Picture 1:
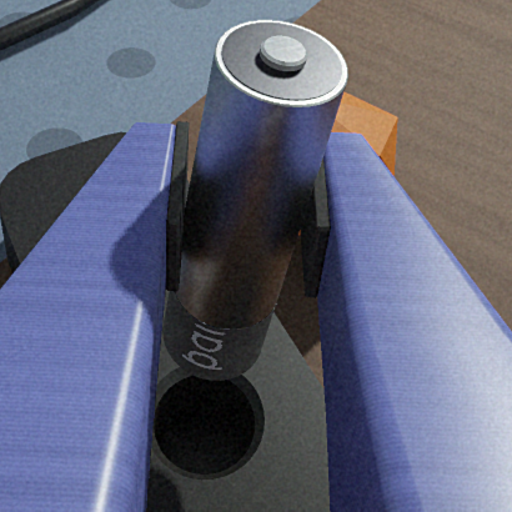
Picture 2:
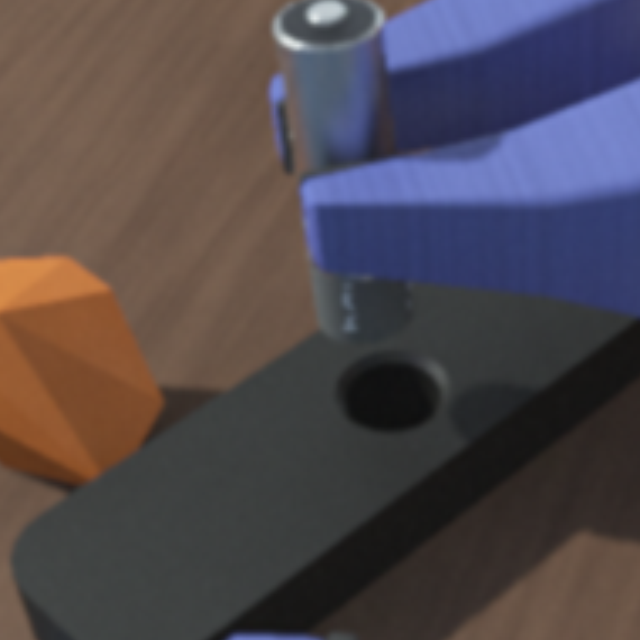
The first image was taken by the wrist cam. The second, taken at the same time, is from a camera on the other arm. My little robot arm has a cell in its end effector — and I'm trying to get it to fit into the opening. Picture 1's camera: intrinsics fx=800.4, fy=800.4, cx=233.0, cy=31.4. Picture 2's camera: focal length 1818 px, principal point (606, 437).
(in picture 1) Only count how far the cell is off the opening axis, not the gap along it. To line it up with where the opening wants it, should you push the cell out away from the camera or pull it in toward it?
Pull in
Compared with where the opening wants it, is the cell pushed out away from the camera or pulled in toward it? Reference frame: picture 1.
Pushed out
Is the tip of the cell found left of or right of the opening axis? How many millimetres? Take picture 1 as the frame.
right, 0.3 mm
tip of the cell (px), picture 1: (212, 334)
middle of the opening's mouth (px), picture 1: (204, 417)
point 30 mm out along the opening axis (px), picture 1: (212, 295)
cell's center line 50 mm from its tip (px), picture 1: (282, 58)
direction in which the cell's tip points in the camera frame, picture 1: [-0.16, 0.80, 0.58]
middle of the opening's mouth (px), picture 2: (392, 390)
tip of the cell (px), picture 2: (365, 316)
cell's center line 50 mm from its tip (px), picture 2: (328, 18)
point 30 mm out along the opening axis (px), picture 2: (380, 248)
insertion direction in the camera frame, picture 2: [-0.03, 0.67, 0.74]
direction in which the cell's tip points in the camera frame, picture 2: [0.01, 0.74, 0.67]
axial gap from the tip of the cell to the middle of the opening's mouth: 16.8 mm
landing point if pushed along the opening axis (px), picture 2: (373, 392)
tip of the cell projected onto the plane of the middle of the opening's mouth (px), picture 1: (208, 397)
